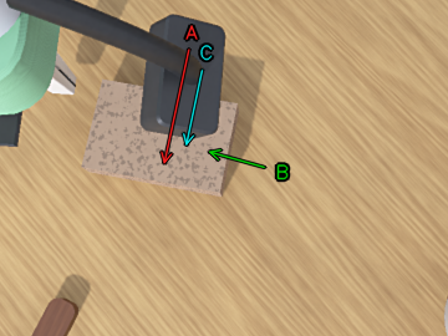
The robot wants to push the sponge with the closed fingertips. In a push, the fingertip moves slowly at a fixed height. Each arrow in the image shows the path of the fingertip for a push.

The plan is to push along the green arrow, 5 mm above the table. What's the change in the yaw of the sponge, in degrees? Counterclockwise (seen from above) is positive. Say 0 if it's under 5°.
0

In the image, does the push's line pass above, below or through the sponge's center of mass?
Through it

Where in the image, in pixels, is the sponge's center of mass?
[162, 138]

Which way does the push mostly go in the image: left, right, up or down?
left
